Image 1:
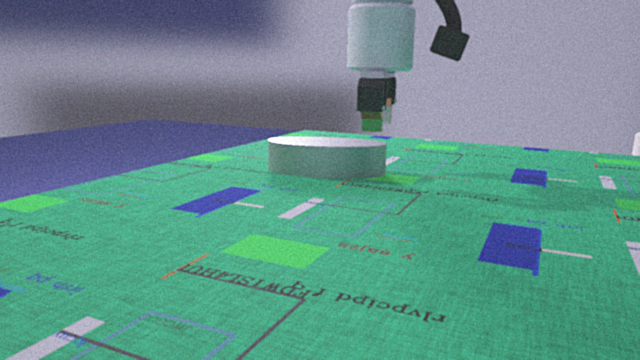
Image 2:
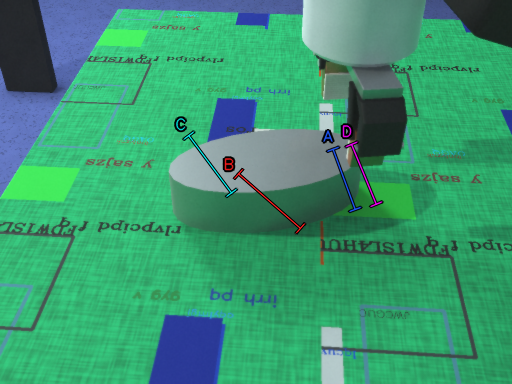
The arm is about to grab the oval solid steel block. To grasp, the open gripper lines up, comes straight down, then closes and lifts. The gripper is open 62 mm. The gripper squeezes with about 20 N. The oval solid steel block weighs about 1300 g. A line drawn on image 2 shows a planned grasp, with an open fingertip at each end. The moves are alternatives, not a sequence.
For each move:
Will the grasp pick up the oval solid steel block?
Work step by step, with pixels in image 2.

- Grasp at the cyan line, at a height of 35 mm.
Open fingertips: (188, 135) and (231, 192)
Way in: clear.
Between the pads: nothing. They close 4 mm short of it.
Answer: No

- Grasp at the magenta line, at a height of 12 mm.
Open fingertips: (351, 144) and (376, 204)
Way in: clear.
The fingers overlap it by 18 mm from their tips.
They meet a corner or a slope.
That's too steep for friction to hold.
Answer: No
